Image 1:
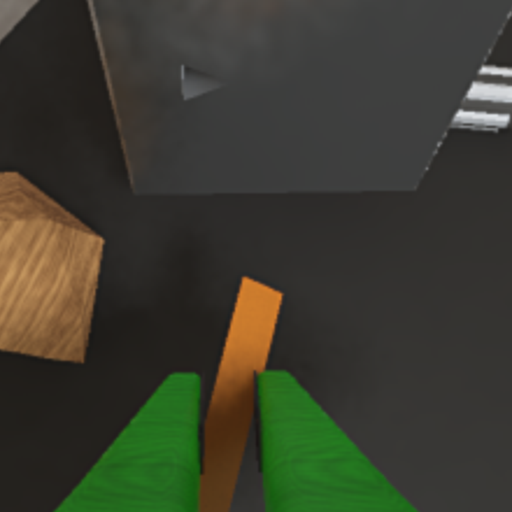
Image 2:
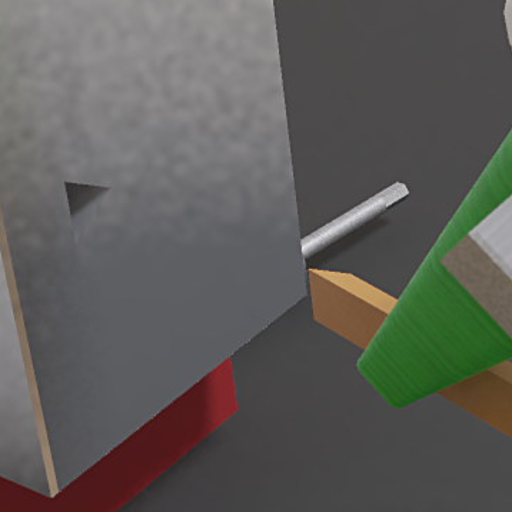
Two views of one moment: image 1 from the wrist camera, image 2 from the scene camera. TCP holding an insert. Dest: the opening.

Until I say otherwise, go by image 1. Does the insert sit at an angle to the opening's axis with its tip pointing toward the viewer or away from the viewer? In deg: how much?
1° toward

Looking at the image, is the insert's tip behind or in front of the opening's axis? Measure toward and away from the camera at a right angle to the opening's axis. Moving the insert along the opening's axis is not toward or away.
Behind

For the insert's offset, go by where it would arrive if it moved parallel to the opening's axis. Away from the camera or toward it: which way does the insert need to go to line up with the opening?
toward

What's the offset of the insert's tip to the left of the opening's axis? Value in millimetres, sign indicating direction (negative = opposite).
-11.1

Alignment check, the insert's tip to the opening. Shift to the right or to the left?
Left

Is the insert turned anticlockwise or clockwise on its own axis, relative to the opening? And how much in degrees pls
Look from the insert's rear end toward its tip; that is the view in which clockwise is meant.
1° anticlockwise

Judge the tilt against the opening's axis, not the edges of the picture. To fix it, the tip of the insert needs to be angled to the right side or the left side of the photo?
It needs to be angled to the left side.

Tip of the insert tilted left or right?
Right
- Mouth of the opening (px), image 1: (199, 83)
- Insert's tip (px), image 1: (256, 287)
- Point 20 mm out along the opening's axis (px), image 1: (200, 167)
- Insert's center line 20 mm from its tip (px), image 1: (233, 375)
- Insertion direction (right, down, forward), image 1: [-0.03, -0.96, 0.27]
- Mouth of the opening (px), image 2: (83, 204)
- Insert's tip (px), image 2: (323, 287)
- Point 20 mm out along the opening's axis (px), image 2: (170, 227)
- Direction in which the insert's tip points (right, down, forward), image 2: [-0.57, -0.31, 0.76]
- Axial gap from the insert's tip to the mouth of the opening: 42.2 mm
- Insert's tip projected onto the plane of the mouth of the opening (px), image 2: (135, 235)
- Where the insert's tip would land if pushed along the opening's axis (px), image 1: (249, 114)

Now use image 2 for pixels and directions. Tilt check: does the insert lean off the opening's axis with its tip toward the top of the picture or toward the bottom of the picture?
Up
